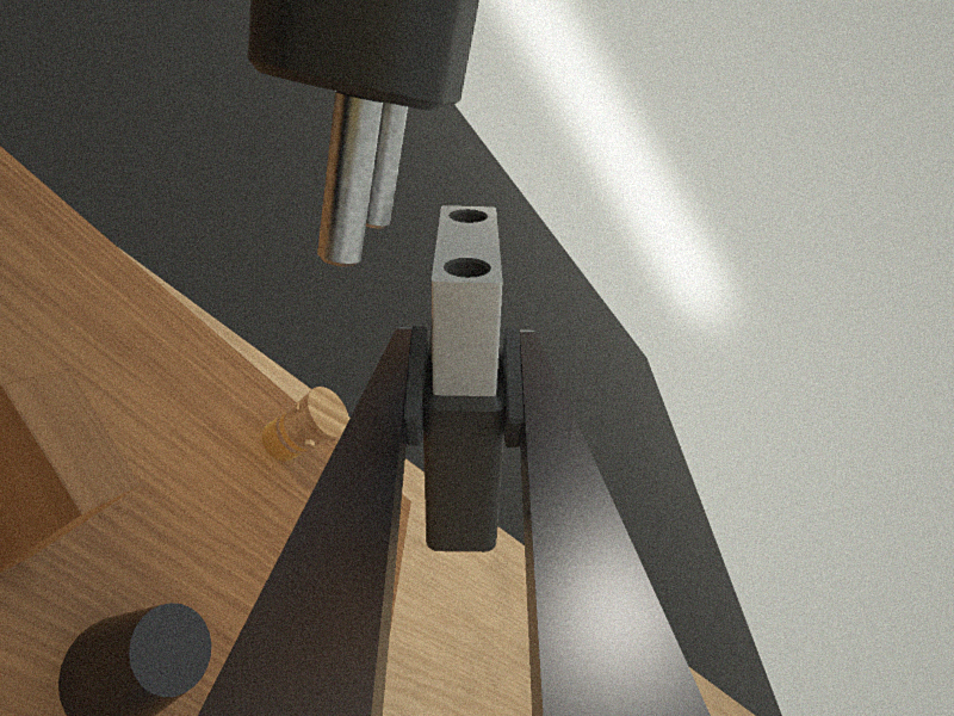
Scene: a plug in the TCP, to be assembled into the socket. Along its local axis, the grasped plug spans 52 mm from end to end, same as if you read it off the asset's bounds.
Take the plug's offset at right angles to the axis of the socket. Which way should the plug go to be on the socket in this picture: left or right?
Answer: right
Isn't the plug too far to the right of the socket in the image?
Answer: No
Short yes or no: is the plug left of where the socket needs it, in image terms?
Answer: Yes
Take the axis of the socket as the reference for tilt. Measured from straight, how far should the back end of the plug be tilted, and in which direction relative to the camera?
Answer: 8°, toward the camera
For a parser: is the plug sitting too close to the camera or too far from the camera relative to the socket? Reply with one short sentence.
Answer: It is too close to the camera.
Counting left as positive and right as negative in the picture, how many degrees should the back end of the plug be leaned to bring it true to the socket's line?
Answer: 11°
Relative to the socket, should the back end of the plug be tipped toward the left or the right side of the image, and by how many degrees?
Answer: Toward the left side, 11 degrees
